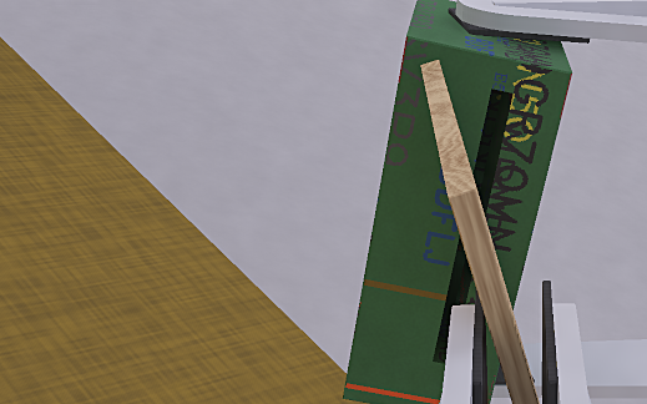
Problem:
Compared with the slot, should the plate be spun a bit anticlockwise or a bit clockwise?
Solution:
clockwise
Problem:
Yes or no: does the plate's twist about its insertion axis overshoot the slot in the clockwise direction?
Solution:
No
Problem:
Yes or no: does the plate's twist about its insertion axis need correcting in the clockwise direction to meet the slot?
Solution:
Yes
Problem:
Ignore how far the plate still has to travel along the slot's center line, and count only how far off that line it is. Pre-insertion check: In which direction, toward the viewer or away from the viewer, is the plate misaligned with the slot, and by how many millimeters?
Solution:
Toward the viewer, 8 mm
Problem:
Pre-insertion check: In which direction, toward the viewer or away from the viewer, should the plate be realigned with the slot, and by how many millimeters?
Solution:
Away from the viewer, 8 mm
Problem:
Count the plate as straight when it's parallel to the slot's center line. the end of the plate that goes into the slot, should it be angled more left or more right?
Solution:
right
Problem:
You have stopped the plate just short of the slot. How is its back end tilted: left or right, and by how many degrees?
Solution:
Right, 5°
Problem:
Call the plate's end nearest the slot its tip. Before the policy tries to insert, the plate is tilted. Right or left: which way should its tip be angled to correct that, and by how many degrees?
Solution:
Right, 5 degrees
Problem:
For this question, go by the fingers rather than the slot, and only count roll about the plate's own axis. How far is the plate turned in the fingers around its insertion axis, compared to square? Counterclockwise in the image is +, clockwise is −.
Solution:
14°
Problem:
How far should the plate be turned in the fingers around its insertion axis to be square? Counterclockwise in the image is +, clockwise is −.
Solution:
-14°
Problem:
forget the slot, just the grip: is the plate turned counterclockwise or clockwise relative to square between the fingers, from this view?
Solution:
counterclockwise
